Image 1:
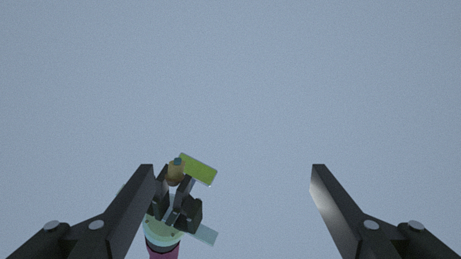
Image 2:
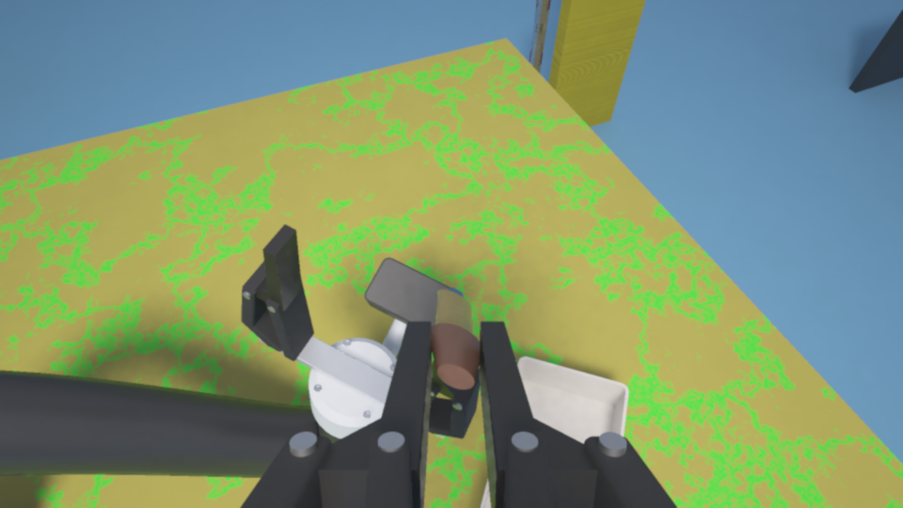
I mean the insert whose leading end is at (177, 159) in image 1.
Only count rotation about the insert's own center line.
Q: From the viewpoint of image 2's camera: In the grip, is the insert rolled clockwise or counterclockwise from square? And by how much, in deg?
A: clockwise, 31°
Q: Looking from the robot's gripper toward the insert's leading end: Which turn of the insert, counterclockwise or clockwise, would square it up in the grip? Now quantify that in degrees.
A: counterclockwise, 31°
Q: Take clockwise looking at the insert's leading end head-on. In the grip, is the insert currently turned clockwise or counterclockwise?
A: counterclockwise
